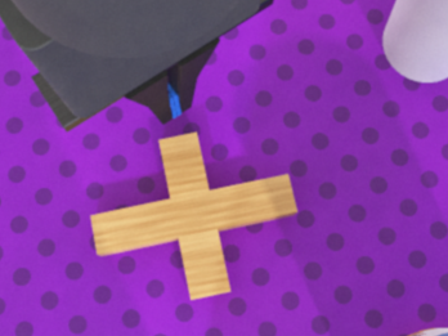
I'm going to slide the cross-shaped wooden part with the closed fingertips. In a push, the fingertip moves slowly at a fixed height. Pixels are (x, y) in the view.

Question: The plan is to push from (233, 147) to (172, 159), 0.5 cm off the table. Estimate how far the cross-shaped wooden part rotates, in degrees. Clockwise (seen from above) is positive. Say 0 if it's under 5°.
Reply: -27
